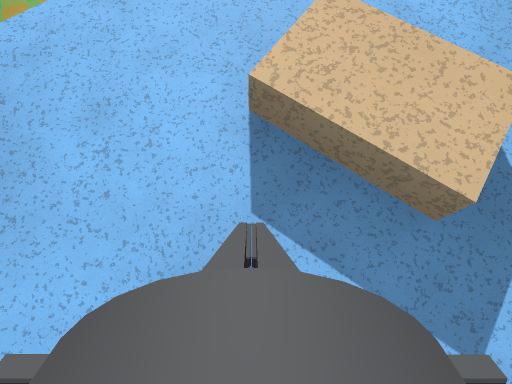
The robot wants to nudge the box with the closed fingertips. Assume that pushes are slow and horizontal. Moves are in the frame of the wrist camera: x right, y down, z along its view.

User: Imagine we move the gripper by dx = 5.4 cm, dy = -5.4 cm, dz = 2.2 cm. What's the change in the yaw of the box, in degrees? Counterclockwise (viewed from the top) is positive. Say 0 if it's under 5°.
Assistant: 0

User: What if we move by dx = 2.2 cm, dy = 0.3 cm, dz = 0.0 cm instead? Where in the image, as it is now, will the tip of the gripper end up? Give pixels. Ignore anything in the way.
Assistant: (306, 244)

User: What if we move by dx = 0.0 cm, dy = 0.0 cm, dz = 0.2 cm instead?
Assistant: (251, 236)
